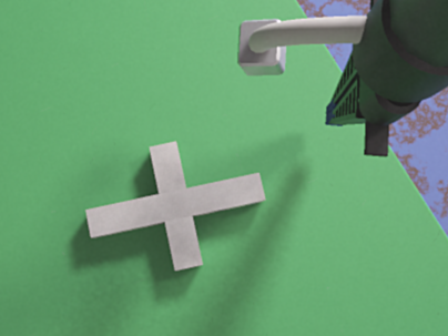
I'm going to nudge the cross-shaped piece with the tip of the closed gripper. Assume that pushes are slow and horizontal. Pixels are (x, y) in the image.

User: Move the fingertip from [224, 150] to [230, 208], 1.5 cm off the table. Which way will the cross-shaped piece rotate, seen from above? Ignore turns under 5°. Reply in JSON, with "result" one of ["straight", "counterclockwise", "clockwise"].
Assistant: {"result": "clockwise"}
